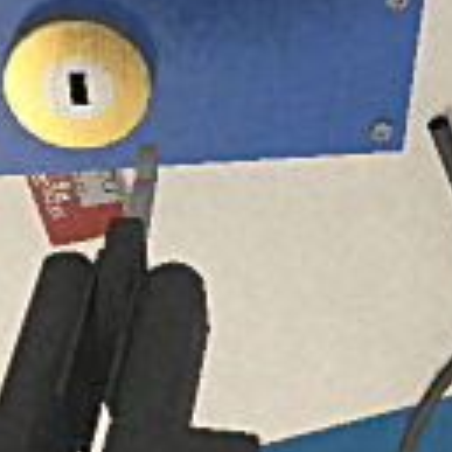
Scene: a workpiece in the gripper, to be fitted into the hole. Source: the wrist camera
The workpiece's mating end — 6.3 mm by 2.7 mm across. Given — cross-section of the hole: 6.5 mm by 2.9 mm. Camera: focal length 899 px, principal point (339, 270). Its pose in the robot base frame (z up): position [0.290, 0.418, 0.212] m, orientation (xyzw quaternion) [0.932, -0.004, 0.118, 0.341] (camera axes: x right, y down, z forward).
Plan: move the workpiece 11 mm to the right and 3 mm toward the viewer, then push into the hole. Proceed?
No. That move goes the wrong way. Swing the workpiece's tail end 10 degrees to the right and 6 degrees toward the viewer, pivoting on its leading end. Shift the workpiece 11 mm to the left and 3 mm toward the viewer. Then guide it straight in.
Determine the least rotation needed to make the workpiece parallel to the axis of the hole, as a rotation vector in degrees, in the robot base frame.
[-6, 10, 0]
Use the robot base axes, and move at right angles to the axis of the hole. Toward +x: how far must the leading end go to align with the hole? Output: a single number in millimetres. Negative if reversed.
-11
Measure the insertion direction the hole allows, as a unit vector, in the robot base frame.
[0.00, 0.00, -1.00]
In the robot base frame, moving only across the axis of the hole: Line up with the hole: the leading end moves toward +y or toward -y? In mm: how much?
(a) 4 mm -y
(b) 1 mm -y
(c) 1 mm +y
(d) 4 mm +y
d
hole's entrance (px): (78, 88)
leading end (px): (150, 148)
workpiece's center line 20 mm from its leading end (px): (136, 229)
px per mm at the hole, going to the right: 6.0
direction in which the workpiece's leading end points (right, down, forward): [-0.04, -0.72, 0.70]
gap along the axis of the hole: 15 mm
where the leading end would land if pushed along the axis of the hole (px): (145, 104)
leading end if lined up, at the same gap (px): (79, 132)
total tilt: 12 degrees
